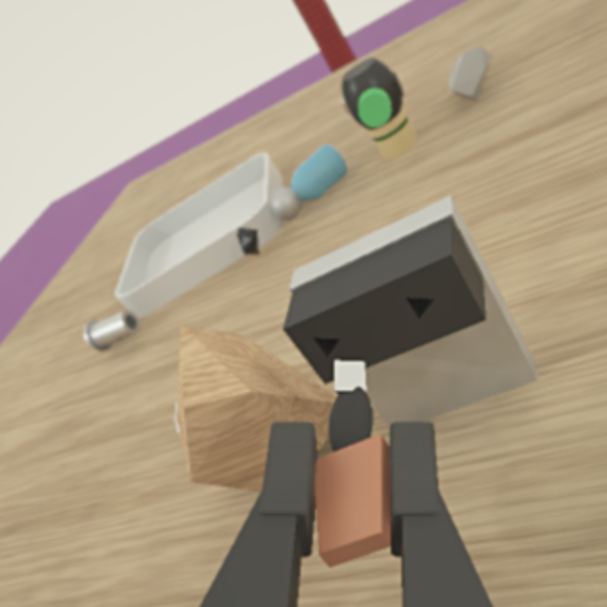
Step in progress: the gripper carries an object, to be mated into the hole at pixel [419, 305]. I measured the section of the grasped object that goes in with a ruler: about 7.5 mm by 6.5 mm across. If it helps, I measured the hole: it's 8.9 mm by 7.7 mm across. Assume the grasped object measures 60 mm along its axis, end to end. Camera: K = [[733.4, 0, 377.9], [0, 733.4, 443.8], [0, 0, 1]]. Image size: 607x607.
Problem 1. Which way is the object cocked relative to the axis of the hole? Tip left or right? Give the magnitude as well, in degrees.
Left, 6°

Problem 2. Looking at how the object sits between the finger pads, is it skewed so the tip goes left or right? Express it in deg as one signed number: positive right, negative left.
-3

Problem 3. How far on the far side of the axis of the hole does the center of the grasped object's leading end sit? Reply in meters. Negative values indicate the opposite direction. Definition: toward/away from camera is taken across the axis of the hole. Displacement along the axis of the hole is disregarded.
-0.0068

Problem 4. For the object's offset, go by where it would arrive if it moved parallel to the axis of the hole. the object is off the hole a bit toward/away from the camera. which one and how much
toward, 6.8 mm

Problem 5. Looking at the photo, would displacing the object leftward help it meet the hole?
No

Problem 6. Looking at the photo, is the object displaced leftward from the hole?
Yes

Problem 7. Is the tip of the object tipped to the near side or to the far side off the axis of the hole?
Far side

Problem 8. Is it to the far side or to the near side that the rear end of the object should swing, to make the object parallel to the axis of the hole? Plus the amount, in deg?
Far side, 4°

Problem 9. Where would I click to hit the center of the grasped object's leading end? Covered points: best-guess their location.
(348, 368)

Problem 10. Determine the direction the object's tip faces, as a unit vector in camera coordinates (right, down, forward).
[-0.05, -0.66, 0.75]

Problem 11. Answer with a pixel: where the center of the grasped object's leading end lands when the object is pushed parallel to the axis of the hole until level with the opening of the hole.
(361, 280)

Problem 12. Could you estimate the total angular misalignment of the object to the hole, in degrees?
7°
